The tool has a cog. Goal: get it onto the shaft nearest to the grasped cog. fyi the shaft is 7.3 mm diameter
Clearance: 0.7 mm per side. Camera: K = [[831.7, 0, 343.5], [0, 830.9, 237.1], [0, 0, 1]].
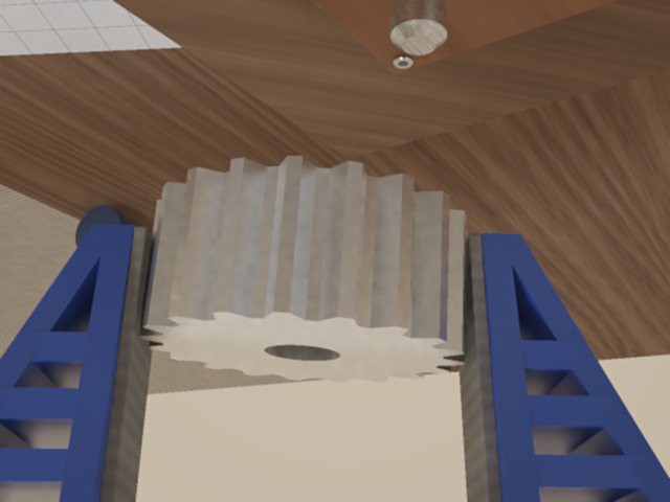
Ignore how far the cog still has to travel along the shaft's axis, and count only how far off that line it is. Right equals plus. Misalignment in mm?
-12.7 mm
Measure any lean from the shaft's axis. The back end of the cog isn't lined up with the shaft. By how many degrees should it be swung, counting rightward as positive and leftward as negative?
+2°
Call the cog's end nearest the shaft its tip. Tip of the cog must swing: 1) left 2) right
1
